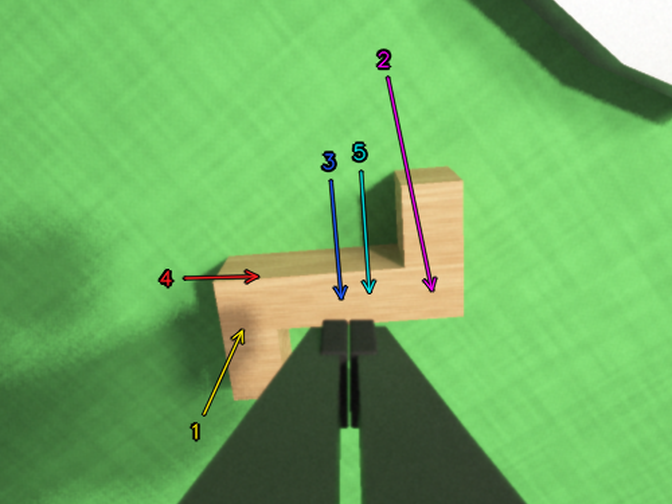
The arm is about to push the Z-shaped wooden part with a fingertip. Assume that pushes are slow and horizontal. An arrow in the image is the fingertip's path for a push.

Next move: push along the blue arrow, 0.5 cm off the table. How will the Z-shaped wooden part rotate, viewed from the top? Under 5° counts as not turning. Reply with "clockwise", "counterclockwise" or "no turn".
no turn
